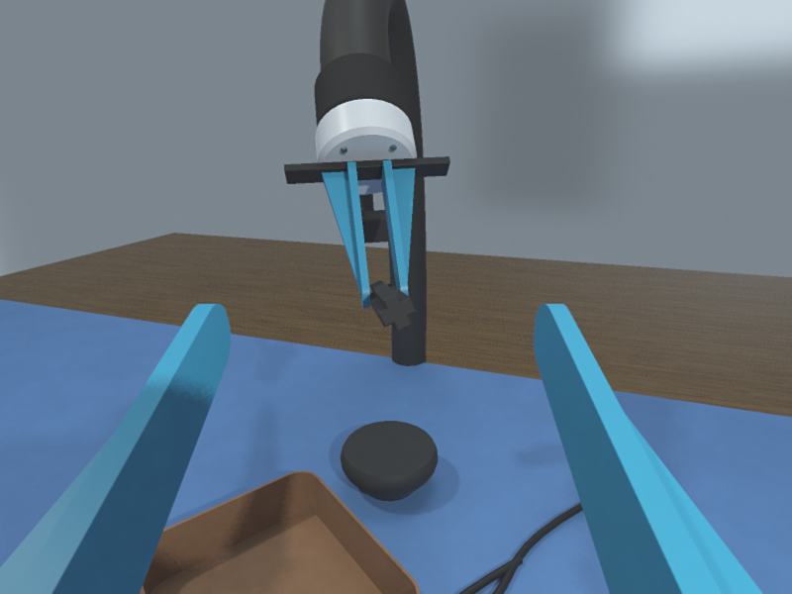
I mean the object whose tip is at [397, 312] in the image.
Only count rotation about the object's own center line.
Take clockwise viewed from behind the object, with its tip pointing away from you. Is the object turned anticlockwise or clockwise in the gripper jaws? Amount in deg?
21° clockwise
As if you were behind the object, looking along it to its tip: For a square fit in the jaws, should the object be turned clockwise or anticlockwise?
anticlockwise
